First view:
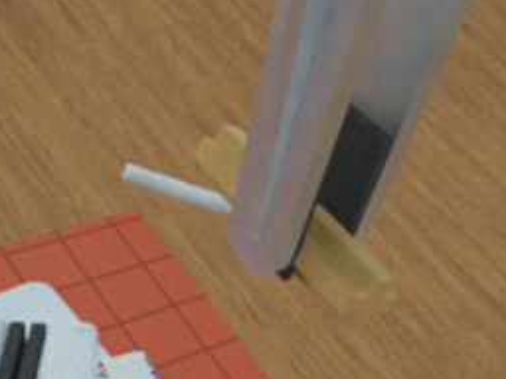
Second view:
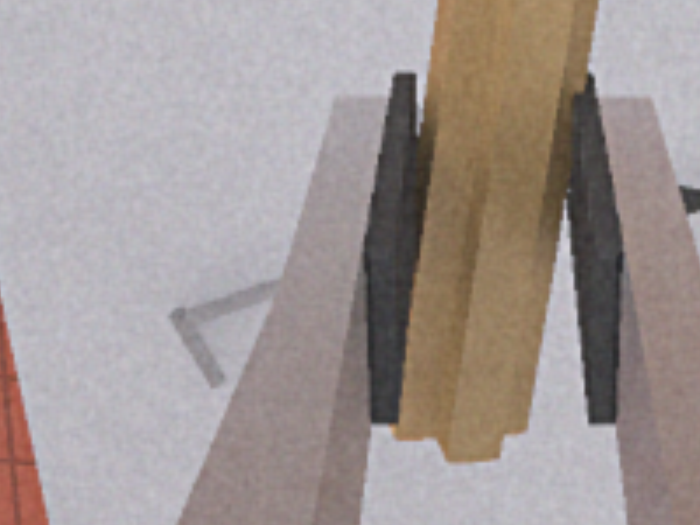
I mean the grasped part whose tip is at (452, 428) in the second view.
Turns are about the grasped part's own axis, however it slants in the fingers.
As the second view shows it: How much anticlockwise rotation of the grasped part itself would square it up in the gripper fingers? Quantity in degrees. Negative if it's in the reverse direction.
-17
